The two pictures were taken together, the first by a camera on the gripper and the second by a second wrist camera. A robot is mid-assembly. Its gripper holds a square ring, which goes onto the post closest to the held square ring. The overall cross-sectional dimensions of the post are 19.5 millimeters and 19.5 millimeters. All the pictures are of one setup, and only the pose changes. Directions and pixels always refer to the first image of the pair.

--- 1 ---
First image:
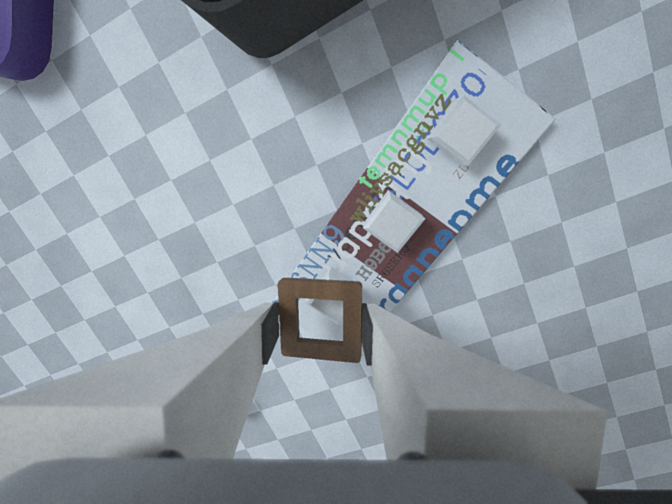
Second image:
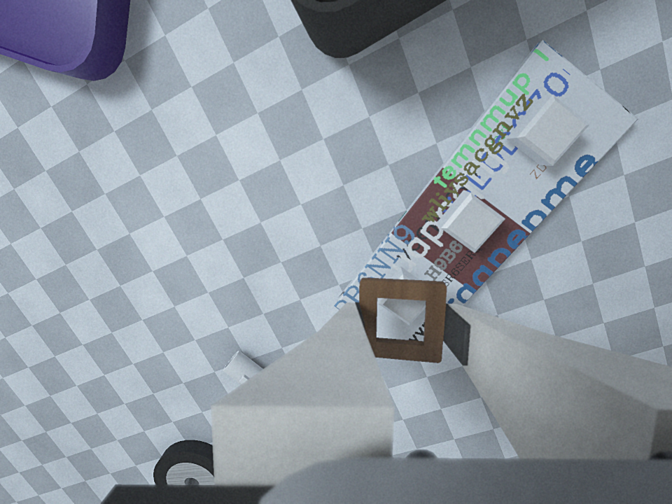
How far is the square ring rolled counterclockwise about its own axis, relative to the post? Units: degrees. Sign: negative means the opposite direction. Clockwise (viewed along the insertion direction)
36

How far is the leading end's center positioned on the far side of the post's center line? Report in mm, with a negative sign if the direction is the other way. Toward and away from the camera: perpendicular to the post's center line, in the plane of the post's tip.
2.4

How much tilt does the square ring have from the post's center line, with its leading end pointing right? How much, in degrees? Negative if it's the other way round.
6

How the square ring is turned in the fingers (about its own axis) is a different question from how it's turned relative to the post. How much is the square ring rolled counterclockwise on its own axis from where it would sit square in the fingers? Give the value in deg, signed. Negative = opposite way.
1
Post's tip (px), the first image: (333, 301)

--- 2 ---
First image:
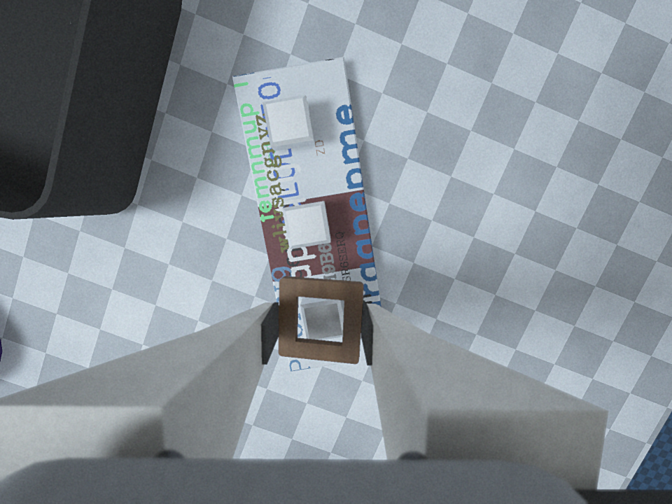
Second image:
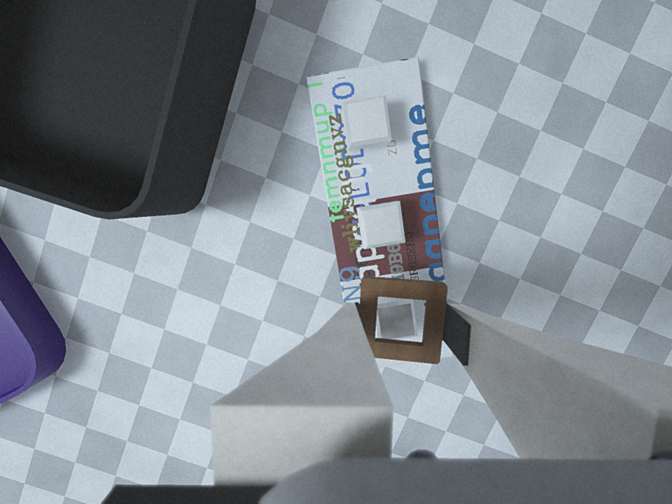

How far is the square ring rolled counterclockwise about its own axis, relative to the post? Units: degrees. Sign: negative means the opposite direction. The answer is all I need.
-12

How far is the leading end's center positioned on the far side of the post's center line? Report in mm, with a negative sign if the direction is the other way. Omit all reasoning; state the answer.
-6.1

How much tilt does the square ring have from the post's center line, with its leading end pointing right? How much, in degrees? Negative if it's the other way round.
8

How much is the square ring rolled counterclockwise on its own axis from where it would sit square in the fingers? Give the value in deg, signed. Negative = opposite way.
-2
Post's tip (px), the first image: (323, 321)

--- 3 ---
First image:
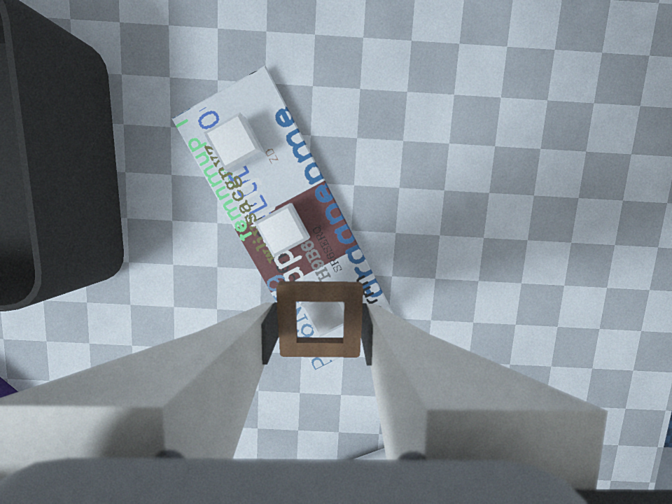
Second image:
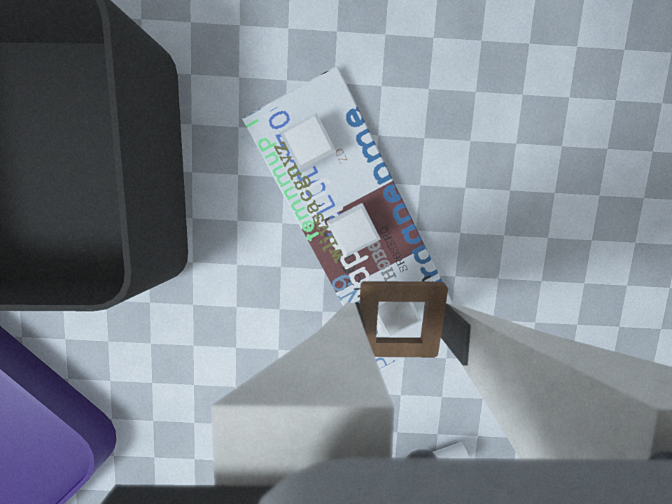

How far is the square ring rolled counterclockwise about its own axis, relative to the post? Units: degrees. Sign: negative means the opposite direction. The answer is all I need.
-28

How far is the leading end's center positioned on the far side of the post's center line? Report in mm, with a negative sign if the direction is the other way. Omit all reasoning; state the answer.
-4.4

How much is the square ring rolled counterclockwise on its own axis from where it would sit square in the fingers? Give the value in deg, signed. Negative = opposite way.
0
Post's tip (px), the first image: (326, 314)
